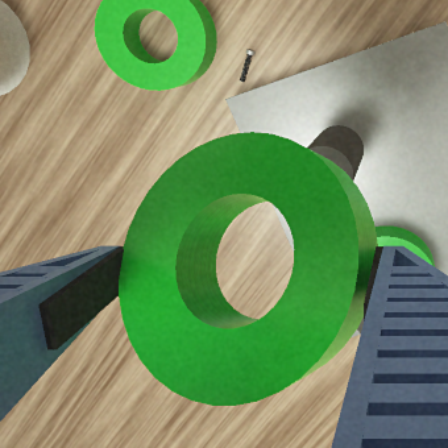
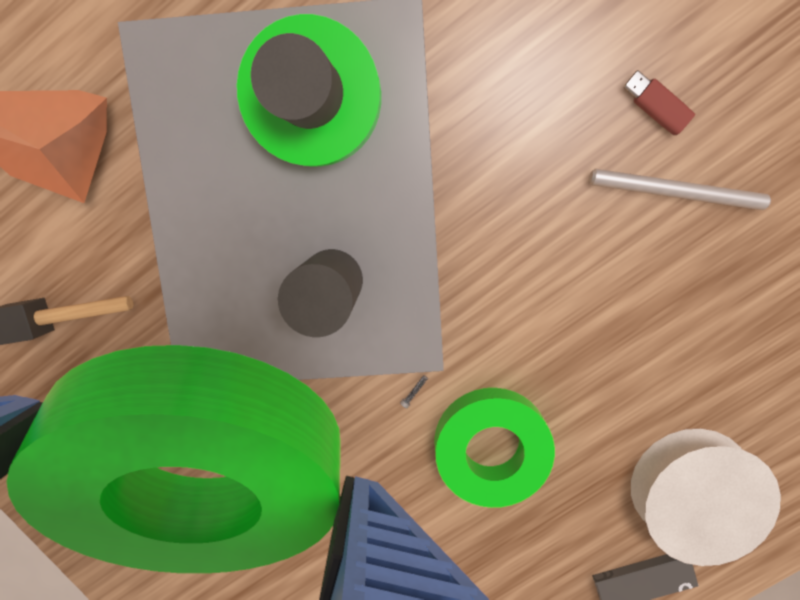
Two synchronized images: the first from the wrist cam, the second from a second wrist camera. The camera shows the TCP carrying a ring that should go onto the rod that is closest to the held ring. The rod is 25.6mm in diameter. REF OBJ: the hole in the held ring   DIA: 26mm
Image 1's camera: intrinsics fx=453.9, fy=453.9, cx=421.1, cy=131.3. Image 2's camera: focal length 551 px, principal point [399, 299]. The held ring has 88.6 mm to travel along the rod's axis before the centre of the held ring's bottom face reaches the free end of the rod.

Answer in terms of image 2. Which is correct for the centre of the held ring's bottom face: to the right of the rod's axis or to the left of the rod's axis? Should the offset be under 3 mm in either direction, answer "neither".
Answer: left

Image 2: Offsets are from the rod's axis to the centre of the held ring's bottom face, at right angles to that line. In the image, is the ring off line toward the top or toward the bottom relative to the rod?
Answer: Toward the bottom

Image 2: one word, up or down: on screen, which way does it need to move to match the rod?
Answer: up

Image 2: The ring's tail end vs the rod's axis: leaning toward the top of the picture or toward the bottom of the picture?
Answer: down

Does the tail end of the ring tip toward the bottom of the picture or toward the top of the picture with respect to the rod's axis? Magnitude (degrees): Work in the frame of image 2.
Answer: down, 29.7 deg

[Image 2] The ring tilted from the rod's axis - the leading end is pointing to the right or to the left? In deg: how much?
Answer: left, 4.7 deg

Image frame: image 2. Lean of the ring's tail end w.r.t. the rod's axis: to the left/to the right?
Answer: right
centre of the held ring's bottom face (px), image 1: [267, 258]
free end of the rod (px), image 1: [323, 175]
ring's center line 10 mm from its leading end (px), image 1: [243, 258]
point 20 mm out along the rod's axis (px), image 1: [313, 191]
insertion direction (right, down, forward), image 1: [-0.02, -0.22, 0.98]
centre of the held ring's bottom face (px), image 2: [199, 440]
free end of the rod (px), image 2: [315, 301]
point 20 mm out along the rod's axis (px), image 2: [303, 315]
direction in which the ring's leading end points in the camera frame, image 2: [-0.07, -0.67, 0.74]
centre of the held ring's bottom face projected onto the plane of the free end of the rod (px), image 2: [295, 322]
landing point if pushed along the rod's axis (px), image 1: [333, 154]

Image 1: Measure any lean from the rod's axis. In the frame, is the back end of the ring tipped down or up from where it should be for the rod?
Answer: up

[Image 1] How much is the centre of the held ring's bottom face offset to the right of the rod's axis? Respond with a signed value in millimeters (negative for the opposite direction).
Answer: +4.7
